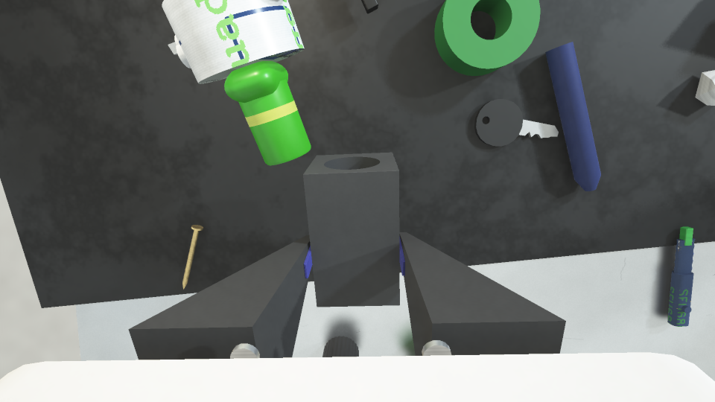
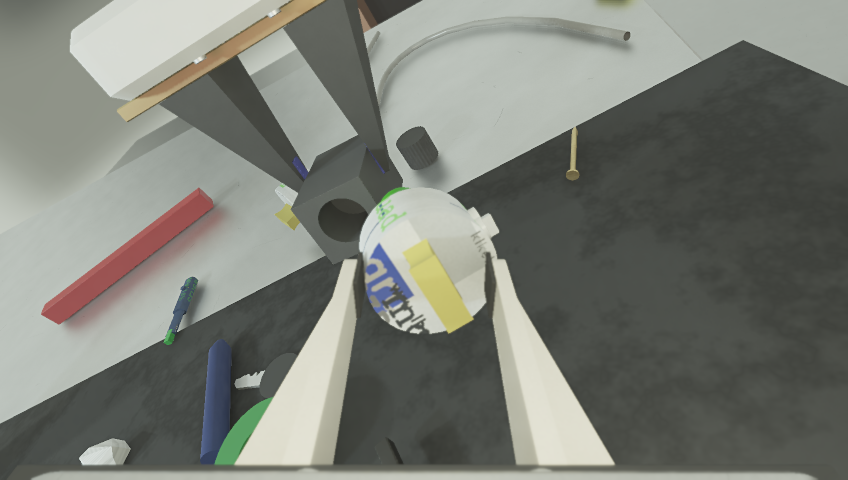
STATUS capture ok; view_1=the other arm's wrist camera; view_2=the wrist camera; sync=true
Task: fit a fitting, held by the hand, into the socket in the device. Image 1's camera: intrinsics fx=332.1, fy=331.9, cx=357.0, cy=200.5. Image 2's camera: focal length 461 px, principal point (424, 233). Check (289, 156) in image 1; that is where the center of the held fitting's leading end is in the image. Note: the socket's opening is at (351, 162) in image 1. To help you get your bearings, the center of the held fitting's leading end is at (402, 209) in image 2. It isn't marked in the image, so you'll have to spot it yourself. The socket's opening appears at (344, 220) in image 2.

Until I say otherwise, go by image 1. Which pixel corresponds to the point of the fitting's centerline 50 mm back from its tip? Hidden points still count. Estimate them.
(232, 16)
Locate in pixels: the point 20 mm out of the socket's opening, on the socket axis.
(349, 107)
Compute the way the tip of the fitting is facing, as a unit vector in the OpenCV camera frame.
[0.30, 0.88, 0.37]
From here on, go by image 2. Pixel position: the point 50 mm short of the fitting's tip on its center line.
(428, 265)
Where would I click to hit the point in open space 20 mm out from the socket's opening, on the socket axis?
(336, 249)
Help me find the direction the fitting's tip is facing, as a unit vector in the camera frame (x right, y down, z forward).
[-0.20, -0.38, 0.90]
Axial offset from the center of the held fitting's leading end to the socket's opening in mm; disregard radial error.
2.5 mm
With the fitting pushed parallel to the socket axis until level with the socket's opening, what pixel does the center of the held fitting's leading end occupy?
(402, 206)
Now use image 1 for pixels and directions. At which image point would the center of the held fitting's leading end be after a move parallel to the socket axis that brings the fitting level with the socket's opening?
(289, 162)
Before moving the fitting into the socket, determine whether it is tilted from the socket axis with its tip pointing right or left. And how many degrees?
right, 15°
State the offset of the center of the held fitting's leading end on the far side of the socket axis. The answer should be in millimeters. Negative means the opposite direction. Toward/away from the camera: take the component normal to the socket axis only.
8.6
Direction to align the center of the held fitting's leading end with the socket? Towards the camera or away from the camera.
towards
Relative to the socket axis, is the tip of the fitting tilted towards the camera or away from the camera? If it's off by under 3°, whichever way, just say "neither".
neither
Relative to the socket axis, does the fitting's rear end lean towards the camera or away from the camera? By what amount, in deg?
towards, 1°
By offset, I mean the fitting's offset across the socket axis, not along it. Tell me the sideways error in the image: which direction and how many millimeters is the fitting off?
Left, 23.6 mm
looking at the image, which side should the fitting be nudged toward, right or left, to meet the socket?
right
